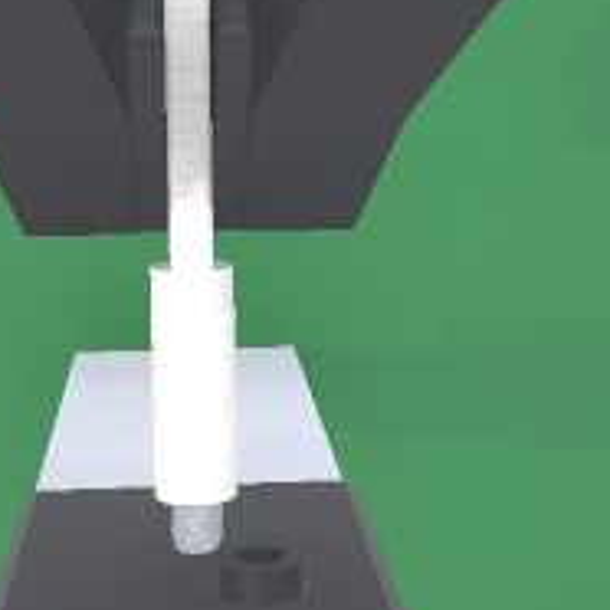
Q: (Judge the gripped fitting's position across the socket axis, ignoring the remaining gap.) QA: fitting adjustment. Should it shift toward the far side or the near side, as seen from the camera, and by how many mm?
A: Near side, 2 mm
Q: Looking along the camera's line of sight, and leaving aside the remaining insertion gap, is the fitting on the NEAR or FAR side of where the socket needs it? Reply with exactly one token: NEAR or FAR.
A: FAR
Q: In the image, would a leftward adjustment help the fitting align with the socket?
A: No
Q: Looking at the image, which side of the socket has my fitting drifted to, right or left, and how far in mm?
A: Left, 5 mm
